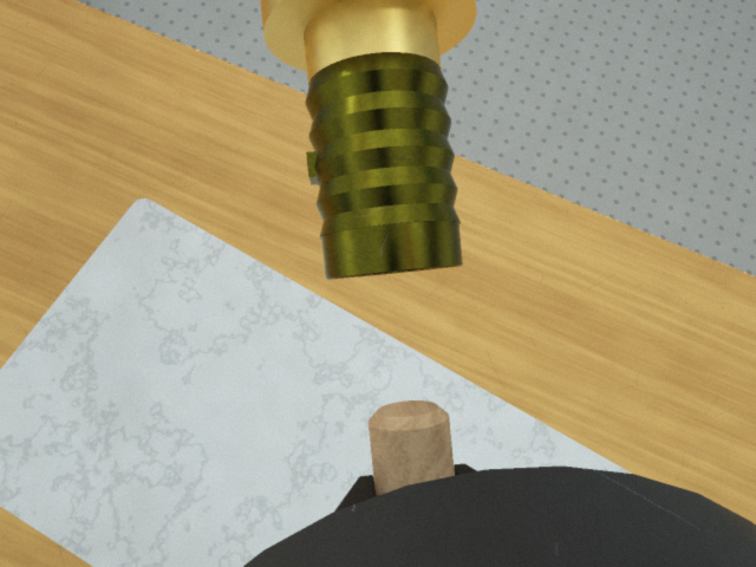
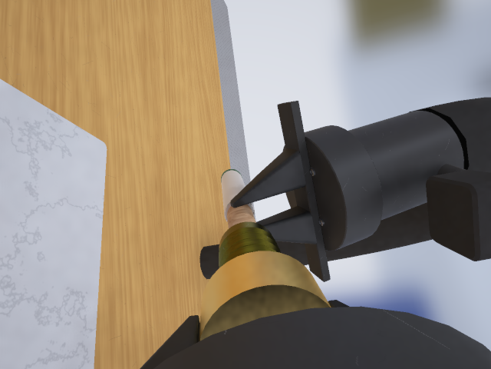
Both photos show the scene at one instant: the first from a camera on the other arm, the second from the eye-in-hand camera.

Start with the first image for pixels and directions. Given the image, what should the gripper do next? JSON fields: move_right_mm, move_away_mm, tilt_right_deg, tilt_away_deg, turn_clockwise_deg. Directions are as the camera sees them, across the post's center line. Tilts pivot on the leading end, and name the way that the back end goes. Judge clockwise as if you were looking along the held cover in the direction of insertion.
{"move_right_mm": 0.0, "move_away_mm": -0.2, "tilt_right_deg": 0, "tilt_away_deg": 0, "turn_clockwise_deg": 0}
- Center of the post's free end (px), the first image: x=407, y=408
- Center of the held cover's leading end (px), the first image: x=394, y=273
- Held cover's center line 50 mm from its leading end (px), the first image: x=369, y=23
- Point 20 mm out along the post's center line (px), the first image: x=397, y=310
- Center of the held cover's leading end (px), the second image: x=247, y=248
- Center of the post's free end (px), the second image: x=242, y=227
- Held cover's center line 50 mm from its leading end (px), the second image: x=261, y=309
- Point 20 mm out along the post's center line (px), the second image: x=246, y=241
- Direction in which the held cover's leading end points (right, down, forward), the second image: [-0.09, -0.26, 0.96]
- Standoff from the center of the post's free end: 28 mm
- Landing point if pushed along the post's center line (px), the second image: x=242, y=227
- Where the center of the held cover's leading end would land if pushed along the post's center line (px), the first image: x=407, y=408
